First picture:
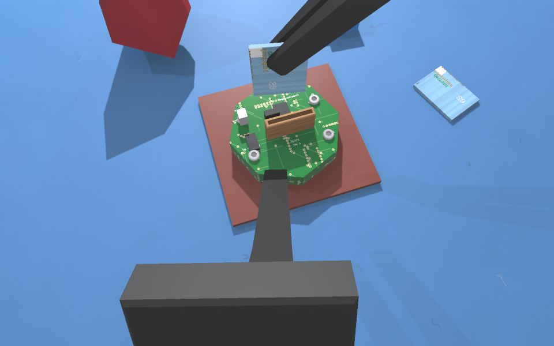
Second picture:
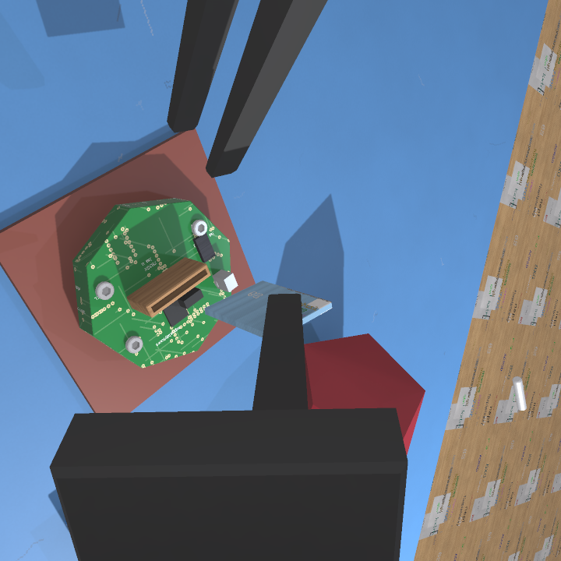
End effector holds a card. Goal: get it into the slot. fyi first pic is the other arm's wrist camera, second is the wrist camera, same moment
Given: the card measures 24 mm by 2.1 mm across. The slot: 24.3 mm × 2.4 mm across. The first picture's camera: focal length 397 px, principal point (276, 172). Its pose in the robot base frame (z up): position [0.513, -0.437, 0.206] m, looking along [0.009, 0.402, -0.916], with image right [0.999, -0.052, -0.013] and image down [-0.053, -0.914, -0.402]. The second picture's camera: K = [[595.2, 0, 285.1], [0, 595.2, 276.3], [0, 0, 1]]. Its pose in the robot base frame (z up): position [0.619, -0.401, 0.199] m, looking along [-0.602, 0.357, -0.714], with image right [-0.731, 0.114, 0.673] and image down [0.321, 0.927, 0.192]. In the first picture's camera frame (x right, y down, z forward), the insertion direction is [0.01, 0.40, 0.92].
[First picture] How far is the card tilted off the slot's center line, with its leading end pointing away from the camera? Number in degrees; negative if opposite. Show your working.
If it were straight, the card would be seen about 35° from end-on
It's seen about 35° from end-on
Its back end leans 35 - 35 = 0°
=> 0

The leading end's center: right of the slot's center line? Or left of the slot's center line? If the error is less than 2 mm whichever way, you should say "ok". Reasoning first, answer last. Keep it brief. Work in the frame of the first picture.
Leading end at (279, 92), slot at (290, 116)
Gap along the axis ≈ 23.8 mm
Pushed straight in, it lands at (279, 119)
Its miss has a component of 10.5 px left
Scale that way ≈ 1.92 px/mm
Offset = 10.5 / 1.92 = 5.5 mm
=> Left

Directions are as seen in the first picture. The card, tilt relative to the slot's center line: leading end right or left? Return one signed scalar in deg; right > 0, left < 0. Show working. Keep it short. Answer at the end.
Leading end at (279, 92)
30 mm back along its center line: (278, 47)
If it were straight, that would be at (278, 47)
The difference has a component of 0.0 px right
At about 2.52 px/mm, that's 0.0 / 2.52 = 0.0 mm
Its back end leans asin(0.0 / 30) = 0° that way
=> 0

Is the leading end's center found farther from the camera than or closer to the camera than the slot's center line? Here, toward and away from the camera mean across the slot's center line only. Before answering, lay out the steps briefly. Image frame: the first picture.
The first picture: leading end at (279, 92), slot at (290, 116)
The second picture: leading end at (234, 296), slot at (180, 290)
Let g be the gap along the axis, d the offset away from the first picture's camera, and s the offset to the right in the first picture
s ≈ -5.5 mm
In the first picture it looks 11.2 mm out along the axis: 0.53 g + 0.85 d + 0.02 s = 11.2
In the second picture it looks -4.2 mm across the axis (down is positive): 0.83 d + 0.55 s = -4.2
Solving: g = 23.6 mm, d = -1.4 mm
=> Closer

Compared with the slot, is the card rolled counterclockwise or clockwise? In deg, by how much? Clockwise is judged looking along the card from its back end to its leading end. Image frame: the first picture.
Clockwise, 12 degrees

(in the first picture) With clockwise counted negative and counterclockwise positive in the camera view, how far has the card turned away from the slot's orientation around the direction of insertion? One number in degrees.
-12°

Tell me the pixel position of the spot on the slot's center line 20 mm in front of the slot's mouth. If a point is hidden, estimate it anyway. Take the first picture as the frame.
(290, 94)

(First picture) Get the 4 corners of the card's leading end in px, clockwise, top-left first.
(253, 92), (304, 88), (305, 92), (253, 96)

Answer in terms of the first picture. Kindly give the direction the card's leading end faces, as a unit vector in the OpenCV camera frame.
[0.01, 0.40, 0.92]

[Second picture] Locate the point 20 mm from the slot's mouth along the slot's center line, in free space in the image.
(214, 303)

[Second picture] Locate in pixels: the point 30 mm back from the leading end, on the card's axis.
(298, 319)

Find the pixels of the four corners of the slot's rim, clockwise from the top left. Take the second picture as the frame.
(151, 307), (205, 268), (207, 274), (153, 312)

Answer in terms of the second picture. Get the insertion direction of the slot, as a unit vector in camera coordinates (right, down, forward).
[-0.67, -0.19, 0.71]

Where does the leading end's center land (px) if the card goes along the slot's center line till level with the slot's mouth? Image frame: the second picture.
(193, 282)
